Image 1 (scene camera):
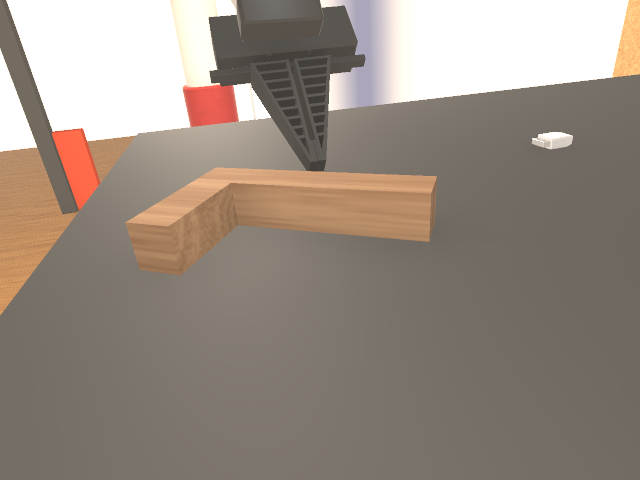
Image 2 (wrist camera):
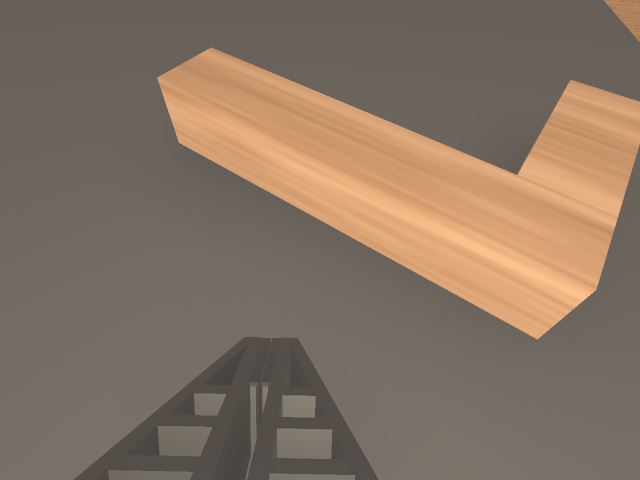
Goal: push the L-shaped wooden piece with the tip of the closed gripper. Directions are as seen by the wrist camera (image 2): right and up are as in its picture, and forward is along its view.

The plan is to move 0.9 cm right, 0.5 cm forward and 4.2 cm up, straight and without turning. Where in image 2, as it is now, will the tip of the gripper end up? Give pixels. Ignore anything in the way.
[307, 197]

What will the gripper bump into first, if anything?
Nothing

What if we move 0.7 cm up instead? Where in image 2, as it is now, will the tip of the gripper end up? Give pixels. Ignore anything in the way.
[271, 338]

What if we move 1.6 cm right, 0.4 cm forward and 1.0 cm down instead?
[338, 403]

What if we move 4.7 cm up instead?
[271, 172]
